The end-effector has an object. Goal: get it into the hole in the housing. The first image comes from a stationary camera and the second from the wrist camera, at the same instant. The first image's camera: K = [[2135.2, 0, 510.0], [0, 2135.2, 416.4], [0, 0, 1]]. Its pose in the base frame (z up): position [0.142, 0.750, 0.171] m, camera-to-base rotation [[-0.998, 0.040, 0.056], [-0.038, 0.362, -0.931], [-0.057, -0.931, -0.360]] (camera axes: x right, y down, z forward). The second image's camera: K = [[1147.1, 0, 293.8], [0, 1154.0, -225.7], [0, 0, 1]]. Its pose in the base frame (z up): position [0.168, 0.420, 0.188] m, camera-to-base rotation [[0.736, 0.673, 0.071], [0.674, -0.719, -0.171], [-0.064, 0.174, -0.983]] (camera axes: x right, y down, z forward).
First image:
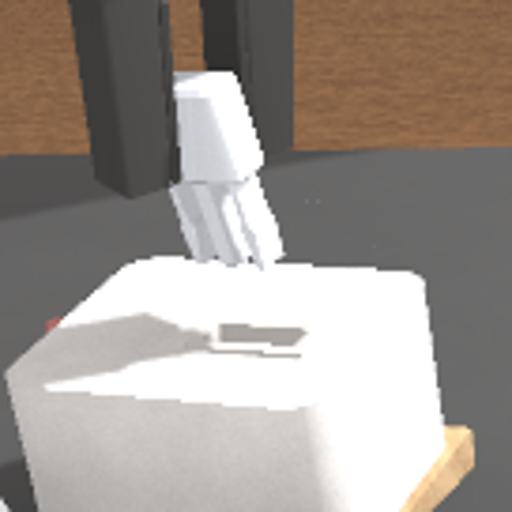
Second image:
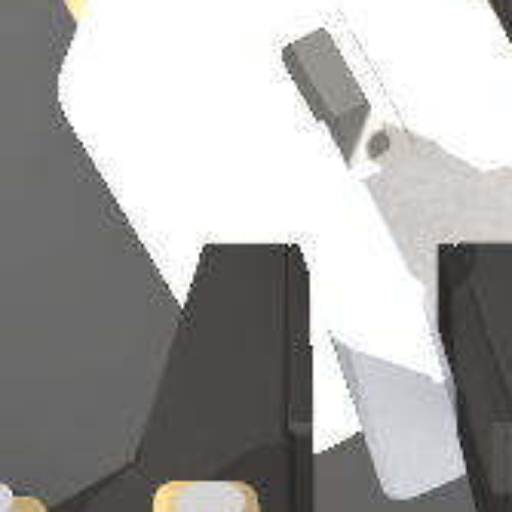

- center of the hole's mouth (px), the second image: (335, 99)
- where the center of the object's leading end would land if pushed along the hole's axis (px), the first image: (251, 319)
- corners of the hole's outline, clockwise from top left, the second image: (275, 51), (324, 23), (394, 147), (346, 174)
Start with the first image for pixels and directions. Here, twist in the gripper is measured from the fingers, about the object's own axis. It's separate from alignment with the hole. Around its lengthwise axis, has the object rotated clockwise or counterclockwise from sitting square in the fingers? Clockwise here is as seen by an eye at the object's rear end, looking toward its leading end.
counterclockwise
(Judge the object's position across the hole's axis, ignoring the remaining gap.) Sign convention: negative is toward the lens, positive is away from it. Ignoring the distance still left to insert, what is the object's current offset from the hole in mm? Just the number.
7.1
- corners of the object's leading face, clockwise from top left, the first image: (196, 265), (217, 248), (284, 252), (264, 270)
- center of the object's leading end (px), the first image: (240, 259)
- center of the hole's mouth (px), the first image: (256, 334)
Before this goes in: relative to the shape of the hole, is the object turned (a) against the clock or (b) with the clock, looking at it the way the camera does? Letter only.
b
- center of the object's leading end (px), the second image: (319, 189)
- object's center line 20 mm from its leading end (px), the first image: (206, 166)
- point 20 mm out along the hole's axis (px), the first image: (238, 239)
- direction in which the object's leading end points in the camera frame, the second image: [-0.20, -0.17, 0.97]
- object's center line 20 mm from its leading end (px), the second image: (359, 284)
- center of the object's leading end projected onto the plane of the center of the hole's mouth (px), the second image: (311, 145)
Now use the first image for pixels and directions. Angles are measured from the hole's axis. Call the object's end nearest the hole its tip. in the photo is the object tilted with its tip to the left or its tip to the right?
right
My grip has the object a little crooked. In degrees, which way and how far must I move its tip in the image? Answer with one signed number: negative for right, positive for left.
9°
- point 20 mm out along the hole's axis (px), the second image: (351, 164)
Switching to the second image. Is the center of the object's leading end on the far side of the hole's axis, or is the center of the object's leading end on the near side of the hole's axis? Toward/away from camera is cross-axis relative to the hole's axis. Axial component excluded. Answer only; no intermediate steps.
far side
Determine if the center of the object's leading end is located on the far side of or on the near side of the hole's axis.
far side
